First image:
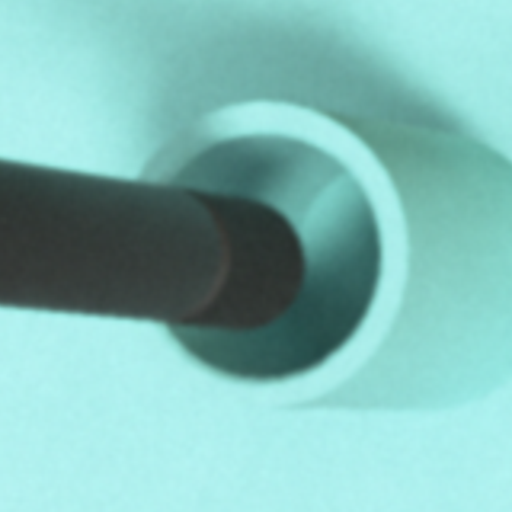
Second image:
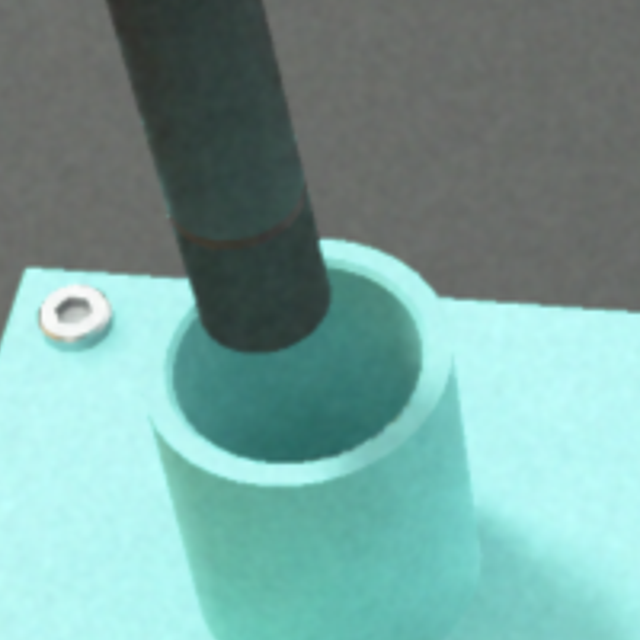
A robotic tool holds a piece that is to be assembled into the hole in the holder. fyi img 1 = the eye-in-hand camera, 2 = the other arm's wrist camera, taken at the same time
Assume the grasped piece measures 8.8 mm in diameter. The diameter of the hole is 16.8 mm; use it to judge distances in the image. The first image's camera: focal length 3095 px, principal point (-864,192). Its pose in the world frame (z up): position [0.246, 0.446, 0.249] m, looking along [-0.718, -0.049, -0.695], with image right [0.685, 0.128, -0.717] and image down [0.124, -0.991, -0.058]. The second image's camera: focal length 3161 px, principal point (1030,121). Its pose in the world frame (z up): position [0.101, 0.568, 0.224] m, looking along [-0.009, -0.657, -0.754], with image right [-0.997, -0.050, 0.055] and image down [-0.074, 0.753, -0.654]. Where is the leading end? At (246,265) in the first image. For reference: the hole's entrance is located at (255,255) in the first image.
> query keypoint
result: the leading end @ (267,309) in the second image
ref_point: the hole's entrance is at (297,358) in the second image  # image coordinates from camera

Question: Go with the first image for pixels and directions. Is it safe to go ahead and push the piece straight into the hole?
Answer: Yes. It's lined up and straight, so guide it straight in.
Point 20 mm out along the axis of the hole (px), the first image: (109,241)
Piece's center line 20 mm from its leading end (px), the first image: (105,246)
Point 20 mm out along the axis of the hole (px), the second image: (259,169)
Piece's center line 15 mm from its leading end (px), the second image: (229,168)
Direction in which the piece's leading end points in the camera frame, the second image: [-0.03, 0.64, 0.77]
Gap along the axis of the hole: 4.4 mm
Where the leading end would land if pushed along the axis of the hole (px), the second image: (275,348)
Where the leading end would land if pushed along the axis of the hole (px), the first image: (277,268)
